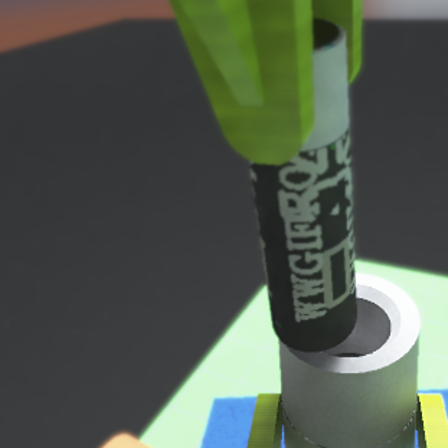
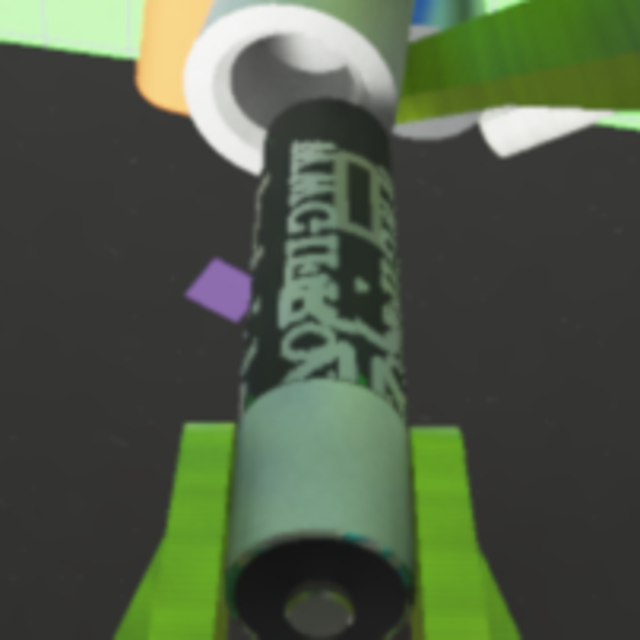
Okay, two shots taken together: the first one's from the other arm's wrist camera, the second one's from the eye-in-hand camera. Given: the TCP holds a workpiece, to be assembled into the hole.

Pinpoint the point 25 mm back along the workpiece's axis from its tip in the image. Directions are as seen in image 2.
(323, 327)

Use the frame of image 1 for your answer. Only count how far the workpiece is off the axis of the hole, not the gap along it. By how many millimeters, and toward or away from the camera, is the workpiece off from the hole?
2.8 mm toward the camera.

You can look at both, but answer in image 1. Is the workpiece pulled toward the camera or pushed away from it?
pulled

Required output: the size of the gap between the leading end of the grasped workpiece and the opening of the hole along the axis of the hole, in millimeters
2.6

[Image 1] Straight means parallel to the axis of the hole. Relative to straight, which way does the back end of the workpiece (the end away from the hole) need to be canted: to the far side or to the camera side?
Far side

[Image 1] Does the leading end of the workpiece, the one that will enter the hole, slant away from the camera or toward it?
away

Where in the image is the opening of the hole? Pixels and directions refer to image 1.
(348, 317)

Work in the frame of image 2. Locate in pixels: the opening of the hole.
(289, 97)

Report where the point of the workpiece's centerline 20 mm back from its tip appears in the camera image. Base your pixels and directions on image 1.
(305, 221)

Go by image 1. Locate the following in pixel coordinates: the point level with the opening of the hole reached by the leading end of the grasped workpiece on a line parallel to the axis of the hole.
(314, 329)

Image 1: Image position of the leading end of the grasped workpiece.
(314, 316)

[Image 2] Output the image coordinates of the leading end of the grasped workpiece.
(326, 147)

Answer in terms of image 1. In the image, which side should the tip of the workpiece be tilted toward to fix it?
Left

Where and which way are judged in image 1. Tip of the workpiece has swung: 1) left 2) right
2

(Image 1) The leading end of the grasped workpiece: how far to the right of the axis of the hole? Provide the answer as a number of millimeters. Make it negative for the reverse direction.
-5.7

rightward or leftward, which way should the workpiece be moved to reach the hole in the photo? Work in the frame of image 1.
rightward

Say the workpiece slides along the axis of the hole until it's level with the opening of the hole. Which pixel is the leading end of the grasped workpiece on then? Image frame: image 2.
(330, 132)
